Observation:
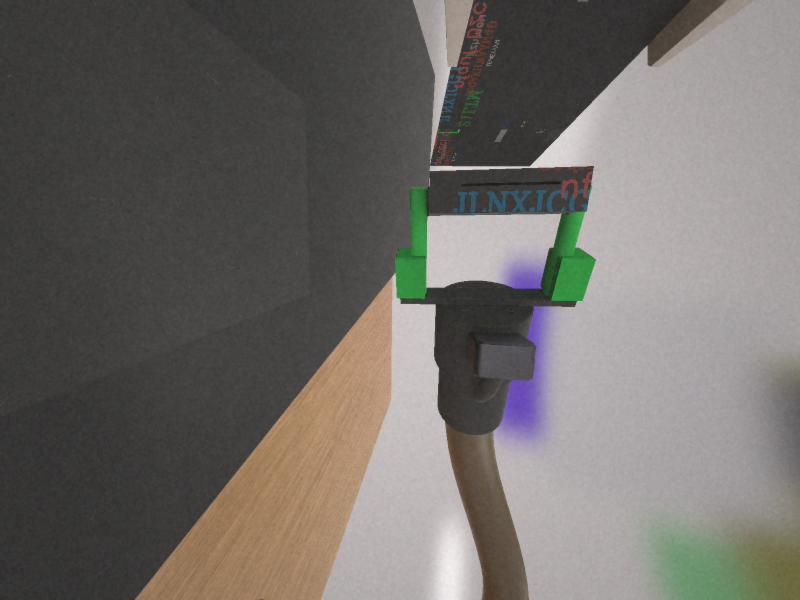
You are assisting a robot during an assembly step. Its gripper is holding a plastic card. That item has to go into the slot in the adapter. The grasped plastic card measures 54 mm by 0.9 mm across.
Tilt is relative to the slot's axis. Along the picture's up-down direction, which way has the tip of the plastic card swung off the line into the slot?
Downward
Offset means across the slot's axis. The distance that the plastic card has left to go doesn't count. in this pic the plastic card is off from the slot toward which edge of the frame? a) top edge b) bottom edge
a
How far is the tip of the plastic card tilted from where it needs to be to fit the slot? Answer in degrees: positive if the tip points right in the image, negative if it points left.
-5°
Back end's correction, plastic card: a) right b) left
b
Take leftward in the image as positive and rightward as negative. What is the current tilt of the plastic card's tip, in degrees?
5°
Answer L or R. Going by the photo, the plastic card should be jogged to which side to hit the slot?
R
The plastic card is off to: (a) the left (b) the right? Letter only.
a
